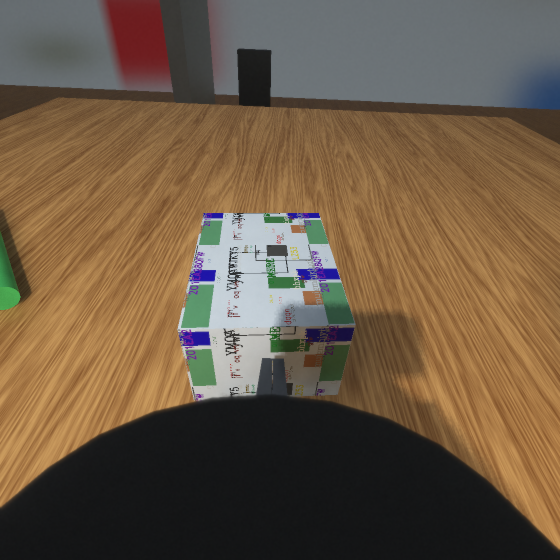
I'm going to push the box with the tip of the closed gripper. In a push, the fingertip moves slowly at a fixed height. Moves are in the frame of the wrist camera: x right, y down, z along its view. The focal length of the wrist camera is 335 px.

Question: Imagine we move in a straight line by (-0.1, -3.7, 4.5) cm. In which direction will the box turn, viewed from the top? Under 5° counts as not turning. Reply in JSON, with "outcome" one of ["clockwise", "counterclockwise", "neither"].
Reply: {"outcome": "neither"}
